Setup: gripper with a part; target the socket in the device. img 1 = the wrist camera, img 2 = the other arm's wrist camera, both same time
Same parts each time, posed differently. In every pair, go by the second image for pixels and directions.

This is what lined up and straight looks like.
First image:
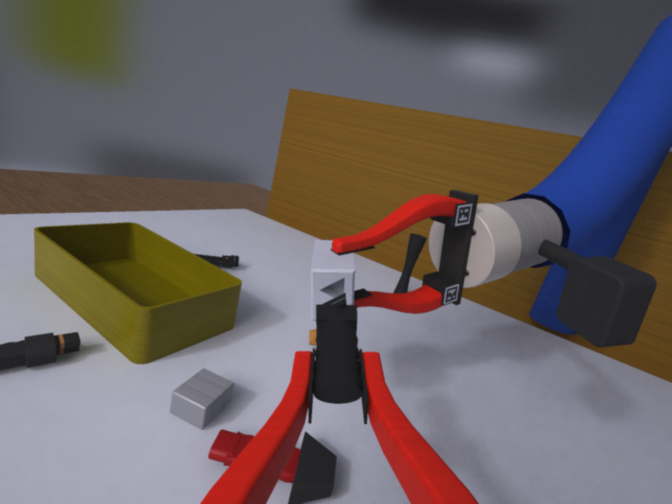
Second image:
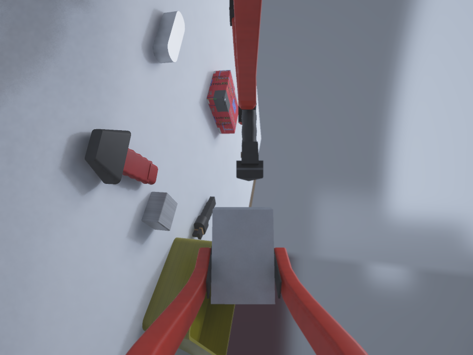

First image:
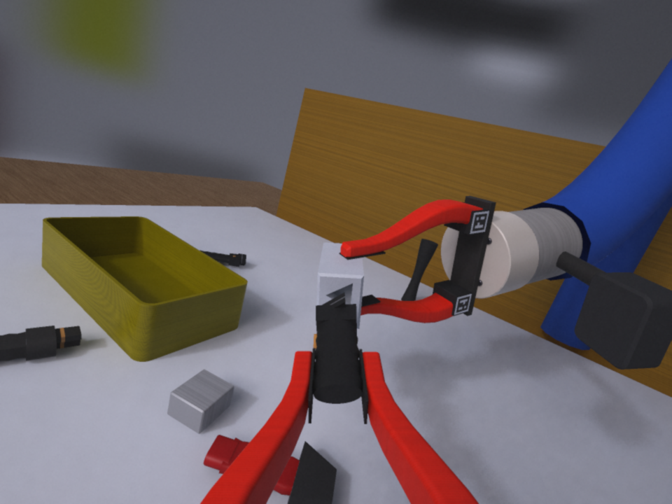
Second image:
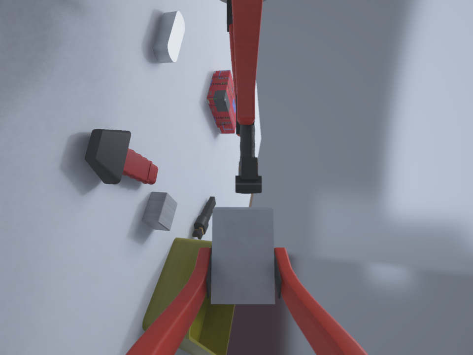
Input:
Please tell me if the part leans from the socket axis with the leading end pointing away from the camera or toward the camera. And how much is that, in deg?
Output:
away, 2 degrees
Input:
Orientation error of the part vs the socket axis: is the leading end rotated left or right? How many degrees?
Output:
0 degrees
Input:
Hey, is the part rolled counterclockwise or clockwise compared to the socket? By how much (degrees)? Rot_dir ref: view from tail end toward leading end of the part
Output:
counterclockwise, 5 degrees
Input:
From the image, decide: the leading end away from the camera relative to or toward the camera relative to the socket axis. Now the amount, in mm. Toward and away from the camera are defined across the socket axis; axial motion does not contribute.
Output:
away, 3.4 mm
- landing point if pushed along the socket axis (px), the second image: [247, 207]
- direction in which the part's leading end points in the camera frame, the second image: [0.00, 0.99, -0.11]

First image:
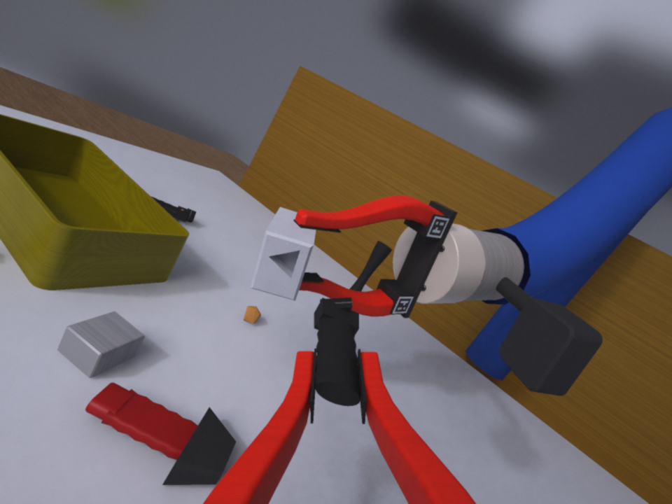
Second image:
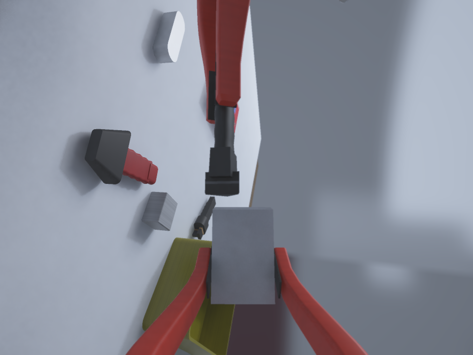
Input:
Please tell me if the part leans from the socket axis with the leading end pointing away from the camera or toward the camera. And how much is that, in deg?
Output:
0 degrees
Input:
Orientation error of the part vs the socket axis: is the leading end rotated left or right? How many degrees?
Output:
0 degrees
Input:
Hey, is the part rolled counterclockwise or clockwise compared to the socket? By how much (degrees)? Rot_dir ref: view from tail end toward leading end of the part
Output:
clockwise, 9 degrees
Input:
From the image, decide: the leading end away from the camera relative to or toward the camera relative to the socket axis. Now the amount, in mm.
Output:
toward, 31.5 mm
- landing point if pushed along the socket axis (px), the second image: [223, 205]
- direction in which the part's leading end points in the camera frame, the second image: [0.00, 0.99, -0.15]

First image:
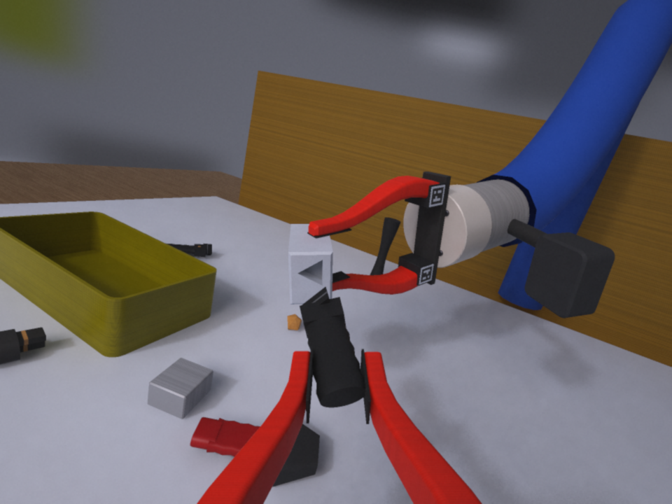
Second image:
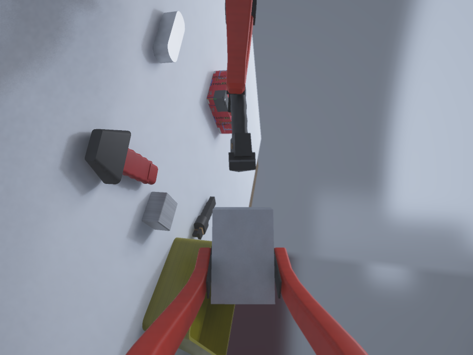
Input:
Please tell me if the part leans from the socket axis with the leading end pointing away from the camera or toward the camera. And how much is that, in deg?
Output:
away, 6 degrees
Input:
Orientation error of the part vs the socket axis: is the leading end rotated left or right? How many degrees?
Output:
right, 2 degrees
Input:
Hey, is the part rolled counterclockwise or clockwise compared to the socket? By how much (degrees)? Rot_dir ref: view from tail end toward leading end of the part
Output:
counterclockwise, 10 degrees
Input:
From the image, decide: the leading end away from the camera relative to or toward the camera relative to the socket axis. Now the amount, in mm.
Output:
toward, 2.0 mm
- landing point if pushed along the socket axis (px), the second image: [241, 207]
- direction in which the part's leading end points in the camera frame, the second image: [0.04, 1.00, -0.05]
